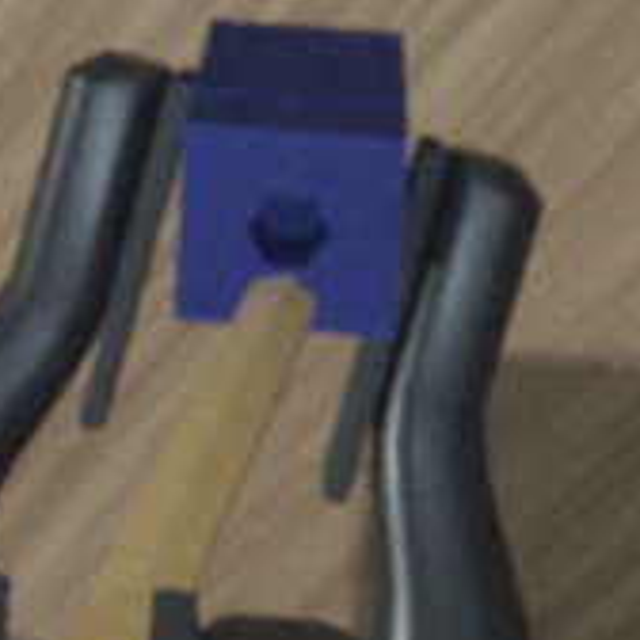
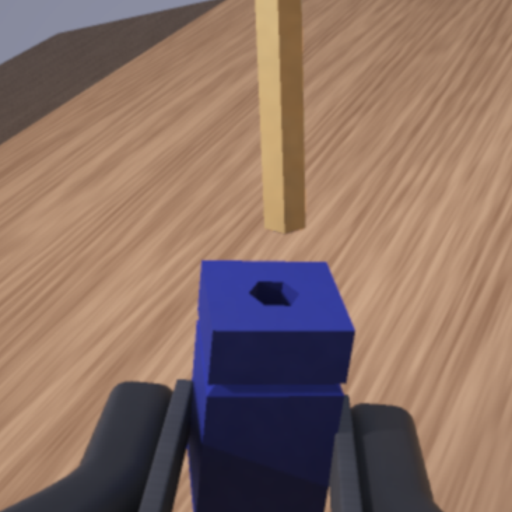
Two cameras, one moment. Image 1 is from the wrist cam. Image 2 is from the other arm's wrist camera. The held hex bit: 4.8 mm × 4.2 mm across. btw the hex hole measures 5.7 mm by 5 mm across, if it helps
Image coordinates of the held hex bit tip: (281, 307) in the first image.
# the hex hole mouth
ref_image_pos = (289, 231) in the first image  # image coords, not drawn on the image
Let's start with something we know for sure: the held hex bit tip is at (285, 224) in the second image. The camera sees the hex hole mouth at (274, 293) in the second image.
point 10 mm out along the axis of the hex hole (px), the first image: (283, 285)
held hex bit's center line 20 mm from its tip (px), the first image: (217, 439)
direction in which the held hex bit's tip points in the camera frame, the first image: [0.27, -0.25, 0.93]
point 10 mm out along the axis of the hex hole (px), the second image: (284, 212)
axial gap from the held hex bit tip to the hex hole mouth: 9.4 mm
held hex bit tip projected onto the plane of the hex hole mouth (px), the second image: (275, 301)
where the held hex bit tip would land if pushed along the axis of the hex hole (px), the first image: (286, 255)

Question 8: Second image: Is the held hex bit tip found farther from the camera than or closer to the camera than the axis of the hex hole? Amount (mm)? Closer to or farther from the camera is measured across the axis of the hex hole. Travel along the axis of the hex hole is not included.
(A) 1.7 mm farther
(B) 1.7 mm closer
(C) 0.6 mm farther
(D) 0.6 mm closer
B

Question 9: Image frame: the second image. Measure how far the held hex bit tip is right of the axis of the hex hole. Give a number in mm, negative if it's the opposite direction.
0.3

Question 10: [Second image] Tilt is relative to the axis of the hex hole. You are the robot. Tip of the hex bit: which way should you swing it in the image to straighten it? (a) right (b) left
b

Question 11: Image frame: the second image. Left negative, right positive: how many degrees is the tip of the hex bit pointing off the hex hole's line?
7.6°

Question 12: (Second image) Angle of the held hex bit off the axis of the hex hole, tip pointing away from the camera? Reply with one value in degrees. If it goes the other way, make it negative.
2.2

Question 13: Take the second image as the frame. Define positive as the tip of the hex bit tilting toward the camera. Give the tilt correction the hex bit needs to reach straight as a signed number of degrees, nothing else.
2.2

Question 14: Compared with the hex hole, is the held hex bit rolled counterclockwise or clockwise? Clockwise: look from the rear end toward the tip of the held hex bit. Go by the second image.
counterclockwise

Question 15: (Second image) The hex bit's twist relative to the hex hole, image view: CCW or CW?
CCW
